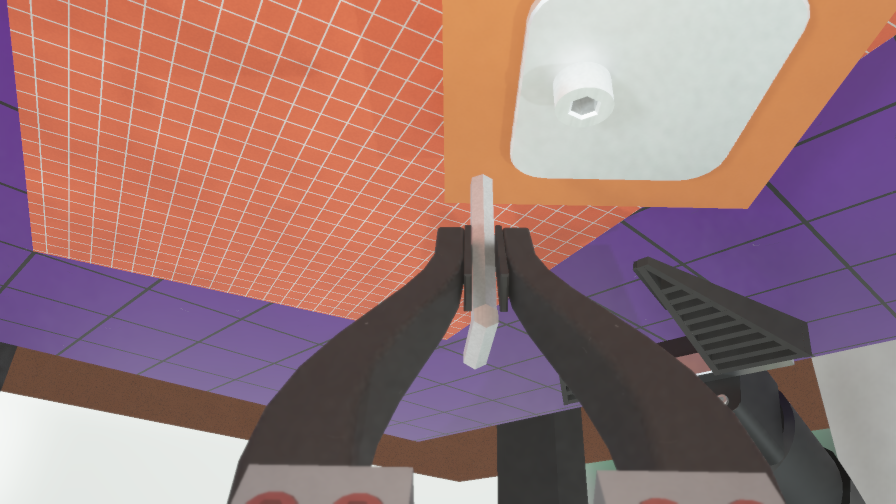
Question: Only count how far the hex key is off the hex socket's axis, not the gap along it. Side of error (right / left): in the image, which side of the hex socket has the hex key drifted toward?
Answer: Left
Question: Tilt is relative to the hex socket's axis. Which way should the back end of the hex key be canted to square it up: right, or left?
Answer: It should be canted left.
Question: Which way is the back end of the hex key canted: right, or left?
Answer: It's canted right.
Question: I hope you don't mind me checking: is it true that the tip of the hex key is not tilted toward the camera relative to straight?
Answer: Yes
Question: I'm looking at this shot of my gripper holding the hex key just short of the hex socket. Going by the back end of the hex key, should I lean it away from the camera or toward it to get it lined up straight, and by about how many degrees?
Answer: Away from the camera, 9.5°
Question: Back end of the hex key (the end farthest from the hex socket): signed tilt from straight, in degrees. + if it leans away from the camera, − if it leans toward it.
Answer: -9.5°
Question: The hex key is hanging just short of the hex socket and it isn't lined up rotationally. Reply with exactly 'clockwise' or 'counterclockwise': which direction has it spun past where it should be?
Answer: clockwise
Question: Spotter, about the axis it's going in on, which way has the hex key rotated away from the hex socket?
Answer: Clockwise
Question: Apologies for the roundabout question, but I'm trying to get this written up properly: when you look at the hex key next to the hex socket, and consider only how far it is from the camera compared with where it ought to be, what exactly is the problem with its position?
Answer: It's too far from the camera
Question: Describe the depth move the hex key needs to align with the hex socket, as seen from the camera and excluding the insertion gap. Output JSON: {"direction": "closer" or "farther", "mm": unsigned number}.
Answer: {"direction": "closer", "mm": 12.2}
